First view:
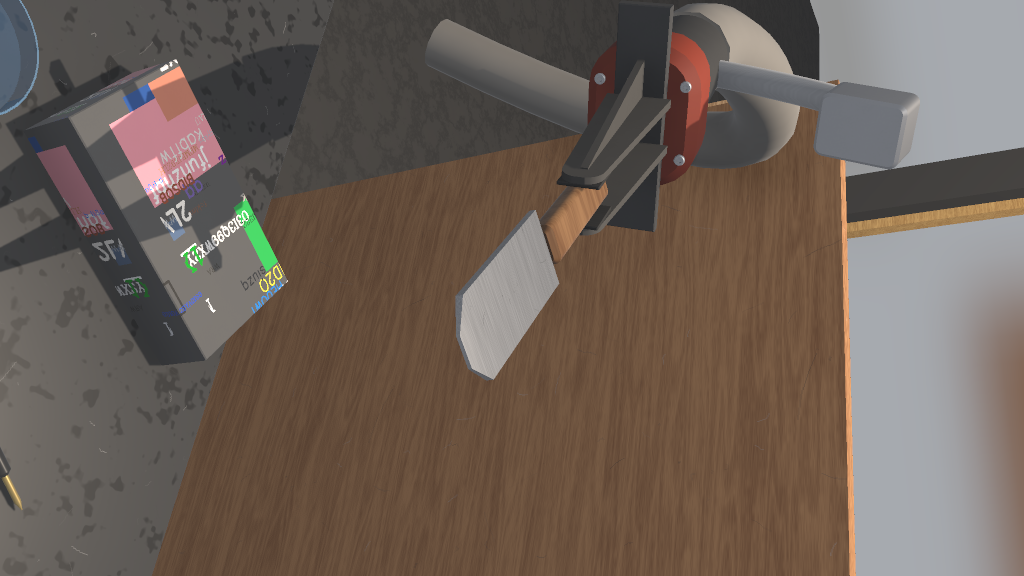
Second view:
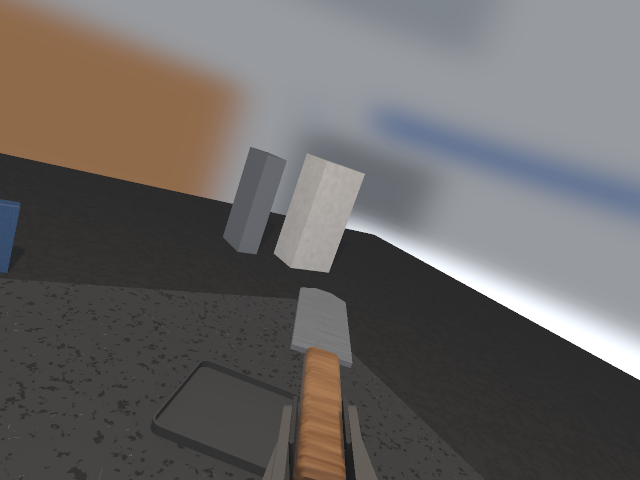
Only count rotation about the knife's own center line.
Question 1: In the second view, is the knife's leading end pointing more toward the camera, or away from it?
Away
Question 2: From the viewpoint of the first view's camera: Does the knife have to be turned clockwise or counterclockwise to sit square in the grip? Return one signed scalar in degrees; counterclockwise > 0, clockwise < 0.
-19
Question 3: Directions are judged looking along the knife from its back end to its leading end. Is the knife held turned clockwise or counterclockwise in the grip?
Clockwise
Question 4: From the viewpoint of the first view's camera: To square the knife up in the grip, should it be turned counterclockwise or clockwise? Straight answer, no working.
Clockwise
